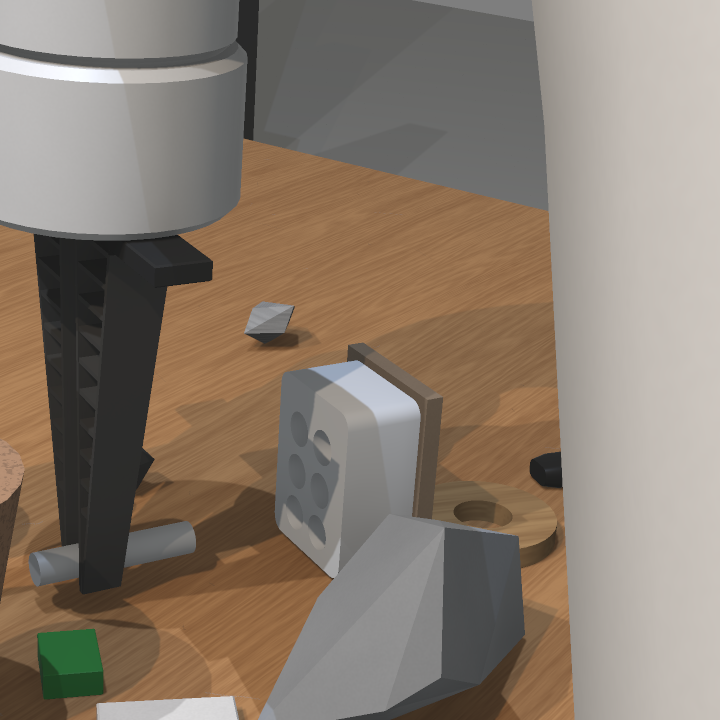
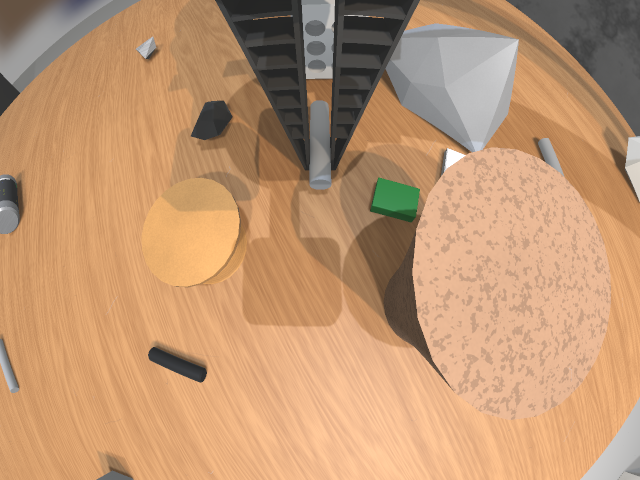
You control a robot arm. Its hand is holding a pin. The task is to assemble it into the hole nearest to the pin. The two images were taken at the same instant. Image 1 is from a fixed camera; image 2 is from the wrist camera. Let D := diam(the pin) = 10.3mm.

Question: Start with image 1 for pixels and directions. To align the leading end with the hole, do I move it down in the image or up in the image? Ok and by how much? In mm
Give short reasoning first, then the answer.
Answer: Leading end at (189, 536), hole at (294, 512)
Gap along the axis ≈ 38.8 mm
Pushed straight in, it lands at (296, 514)
Its miss has a component of 1.9 px down in the image
Scale that way ≈ 3.05 px/mm
Offset = 1.9 / 3.05 = 0.6 mm
So: 0.6 mm up
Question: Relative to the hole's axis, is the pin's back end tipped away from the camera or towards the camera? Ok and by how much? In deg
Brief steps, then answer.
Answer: Leading end at (189, 536)
50 mm back along its center line: (38, 568)
If it were straight, that would be at (38, 568)
The difference has a component of 0.0 px towards the camera
At about 1.01 px/mm, that's 0.0 / 1.01 = 0.0 mm
Its back end leans asin(0.0 / 50) = 0° that way
So: 0°
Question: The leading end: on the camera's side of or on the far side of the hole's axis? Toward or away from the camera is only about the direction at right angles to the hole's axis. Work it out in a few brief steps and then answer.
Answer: Image 1: leading end at (189, 536), hole at (294, 512)
Image 2: leading end at (319, 106), hole at (316, 66)
Let g be the gap along the axis, d the offset away from image 1's camera, and s the offset downward in image 1
s ≈ 0.6 mm
In image 1 it looks 34.2 mm out along the axis: 0.9 g + 0.44 d = 34.2
In image 2 it looks 1.4 mm across the axis (right is positive): -0.84 d + 0.54 s = 1.4
Solving: g = 38.6 mm, d = -1.3 mm
So: camera's side
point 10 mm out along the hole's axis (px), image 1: (267, 518)
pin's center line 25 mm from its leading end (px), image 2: (319, 140)
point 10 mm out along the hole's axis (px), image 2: (316, 75)
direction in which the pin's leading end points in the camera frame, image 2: [-0.01, -0.96, 0.28]
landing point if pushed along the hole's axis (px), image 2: (319, 66)
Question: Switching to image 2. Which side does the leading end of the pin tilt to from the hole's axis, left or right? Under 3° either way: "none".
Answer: none
